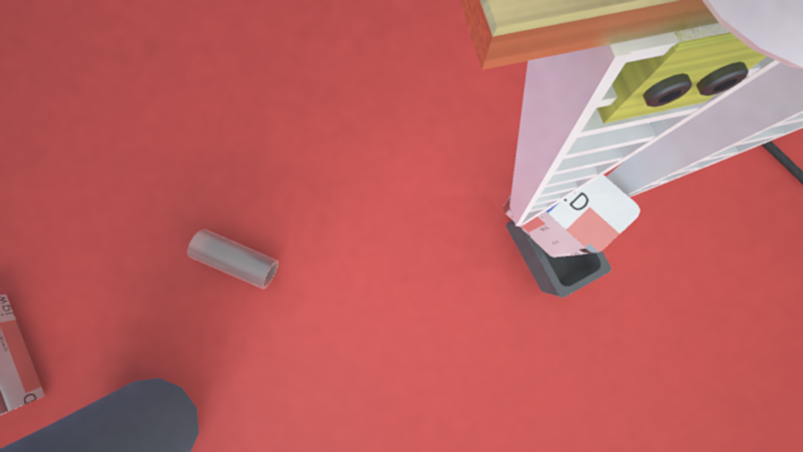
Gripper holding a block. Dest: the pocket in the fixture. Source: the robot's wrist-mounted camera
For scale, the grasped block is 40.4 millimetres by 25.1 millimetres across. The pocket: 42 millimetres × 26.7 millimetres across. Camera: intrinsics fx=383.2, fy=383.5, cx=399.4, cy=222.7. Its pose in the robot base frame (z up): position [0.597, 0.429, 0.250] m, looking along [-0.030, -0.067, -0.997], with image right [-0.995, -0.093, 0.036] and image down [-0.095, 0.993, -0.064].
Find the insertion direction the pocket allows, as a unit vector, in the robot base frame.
[0.00, 0.00, -1.00]
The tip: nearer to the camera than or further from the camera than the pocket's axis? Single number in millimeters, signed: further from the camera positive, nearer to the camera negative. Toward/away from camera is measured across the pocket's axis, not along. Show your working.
Tip at (543, 217), pocket at (566, 245)
Gap along the axis ≈ 7.8 mm
Pushed straight in, it lands at (537, 218)
Its miss has a component of 25.1 px nearer to the camera
Scale that way ≈ 1.72 px/mm
Offset = 25.1 / 1.72 = 14.6 mm
Final answer: -14.6
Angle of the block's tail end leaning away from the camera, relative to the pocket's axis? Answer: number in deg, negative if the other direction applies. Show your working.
If it were straight, the block would be seen about 23° from end-on
It's seen about 13° from end-on
Its tail end leans 23 - 13 = 10° nearer to the camera, so its tip points further from the camera
Final answer: -10
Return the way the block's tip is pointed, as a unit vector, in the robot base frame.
[-0.20, 0.03, -0.98]
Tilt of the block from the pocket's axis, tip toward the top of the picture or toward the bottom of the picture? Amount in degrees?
4° down
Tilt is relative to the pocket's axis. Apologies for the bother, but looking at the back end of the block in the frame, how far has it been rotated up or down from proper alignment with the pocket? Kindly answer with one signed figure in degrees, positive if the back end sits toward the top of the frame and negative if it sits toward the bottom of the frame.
+4°
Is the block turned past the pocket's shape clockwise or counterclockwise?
counterclockwise
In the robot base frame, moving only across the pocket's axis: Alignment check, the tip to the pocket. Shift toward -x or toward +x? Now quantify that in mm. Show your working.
Move toward the bottom of the picture ≈ 16.9 mm, along [-0.19, 0.98, 0.00]
Move further from the camera ≈ 14.6 mm, along [-0.98, -0.19, 0.00]
x: 16.9 × -0.19 + 14.6 × -0.98 = -17.5 mm
Final answer: 17.5 mm -x
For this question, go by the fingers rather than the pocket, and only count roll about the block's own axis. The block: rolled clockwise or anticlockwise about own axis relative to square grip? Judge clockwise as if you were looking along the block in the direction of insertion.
Anticlockwise
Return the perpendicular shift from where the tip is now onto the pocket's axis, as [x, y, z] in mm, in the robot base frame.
[-17.5, 13.9, 0.0]
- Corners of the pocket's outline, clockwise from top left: (528, 224), (568, 202), (604, 267), (563, 289)
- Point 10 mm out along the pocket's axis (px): (574, 245)
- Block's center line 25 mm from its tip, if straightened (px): (564, 213)
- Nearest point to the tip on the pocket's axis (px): (572, 245)
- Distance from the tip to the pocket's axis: 22.3 mm
